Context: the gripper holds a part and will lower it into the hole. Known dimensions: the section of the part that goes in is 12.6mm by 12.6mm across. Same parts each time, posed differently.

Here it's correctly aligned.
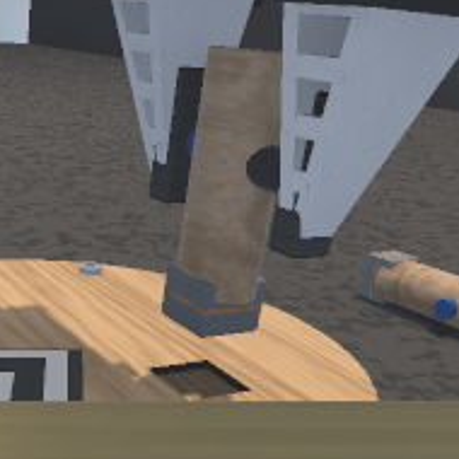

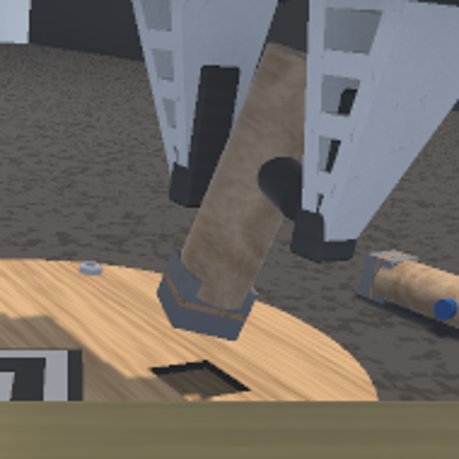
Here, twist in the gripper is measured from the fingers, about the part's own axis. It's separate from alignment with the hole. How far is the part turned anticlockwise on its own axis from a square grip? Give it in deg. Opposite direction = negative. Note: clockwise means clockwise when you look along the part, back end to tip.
-17

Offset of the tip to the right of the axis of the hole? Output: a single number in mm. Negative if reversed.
-2.6

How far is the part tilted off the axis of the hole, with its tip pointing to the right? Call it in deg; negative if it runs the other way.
-14
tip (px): (194, 318)
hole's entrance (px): (198, 379)
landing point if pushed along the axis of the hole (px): (184, 381)

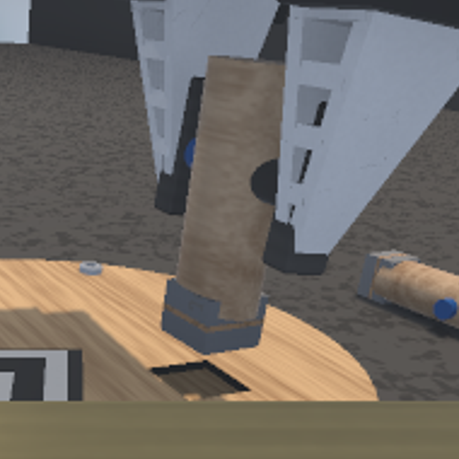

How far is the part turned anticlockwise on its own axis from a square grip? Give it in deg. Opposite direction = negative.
7

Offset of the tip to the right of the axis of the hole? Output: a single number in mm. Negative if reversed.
0.6

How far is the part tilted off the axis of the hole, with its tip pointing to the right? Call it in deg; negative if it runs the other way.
0
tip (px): (208, 338)
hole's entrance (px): (198, 379)
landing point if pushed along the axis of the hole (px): (200, 389)

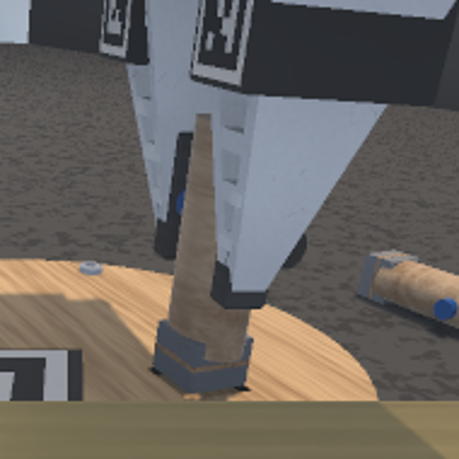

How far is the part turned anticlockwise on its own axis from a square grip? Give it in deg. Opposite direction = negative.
12

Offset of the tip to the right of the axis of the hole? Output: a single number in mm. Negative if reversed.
-0.2

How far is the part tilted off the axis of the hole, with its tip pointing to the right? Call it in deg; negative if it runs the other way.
0
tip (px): (197, 376)
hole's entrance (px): (198, 379)
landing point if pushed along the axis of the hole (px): (197, 379)

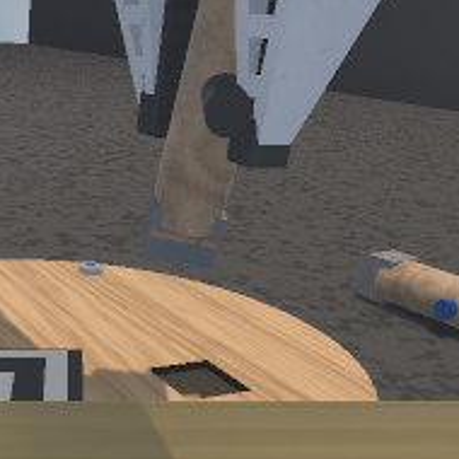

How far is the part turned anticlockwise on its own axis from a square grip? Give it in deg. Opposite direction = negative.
-31

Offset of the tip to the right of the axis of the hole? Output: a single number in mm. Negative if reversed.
-7.8

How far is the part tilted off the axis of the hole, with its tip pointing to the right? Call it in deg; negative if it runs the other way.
-7
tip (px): (175, 248)
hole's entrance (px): (198, 379)
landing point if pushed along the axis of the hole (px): (158, 367)

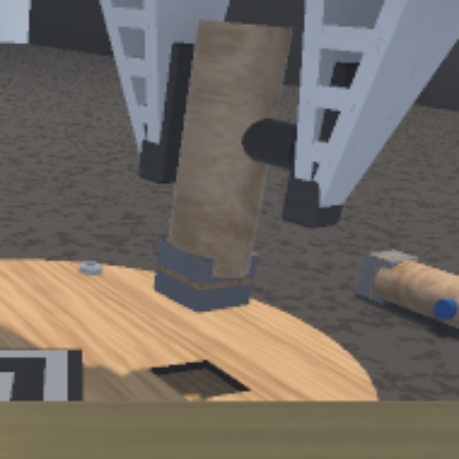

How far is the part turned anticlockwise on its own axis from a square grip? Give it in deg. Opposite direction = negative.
-7

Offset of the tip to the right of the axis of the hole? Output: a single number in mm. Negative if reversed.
-2.0

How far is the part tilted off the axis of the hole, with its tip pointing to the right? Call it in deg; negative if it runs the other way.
0
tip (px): (200, 298)
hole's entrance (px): (198, 379)
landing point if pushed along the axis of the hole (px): (188, 373)

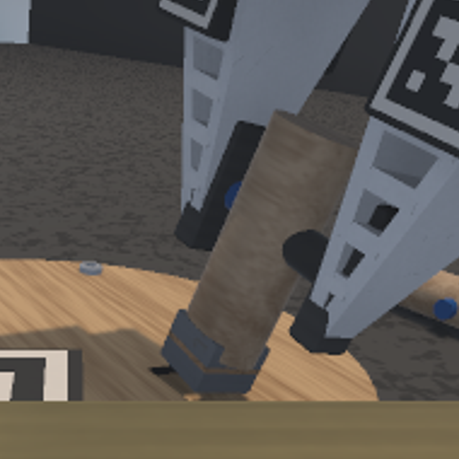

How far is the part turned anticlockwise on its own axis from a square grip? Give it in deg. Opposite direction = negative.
0

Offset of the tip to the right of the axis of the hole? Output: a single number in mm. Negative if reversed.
0.7

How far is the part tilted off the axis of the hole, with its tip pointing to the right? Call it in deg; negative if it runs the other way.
-14
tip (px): (203, 374)
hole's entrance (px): (198, 379)
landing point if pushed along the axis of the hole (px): (201, 386)

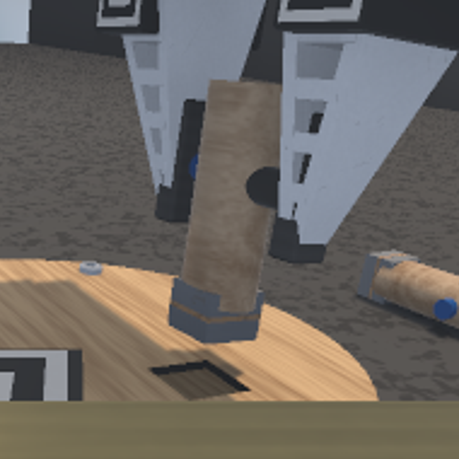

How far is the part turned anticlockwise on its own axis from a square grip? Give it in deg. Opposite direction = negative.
0

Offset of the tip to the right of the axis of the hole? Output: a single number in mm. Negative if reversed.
0.9

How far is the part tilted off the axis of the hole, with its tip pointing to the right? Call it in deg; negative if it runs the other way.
1
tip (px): (211, 332)
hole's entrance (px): (198, 379)
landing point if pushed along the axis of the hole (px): (206, 360)
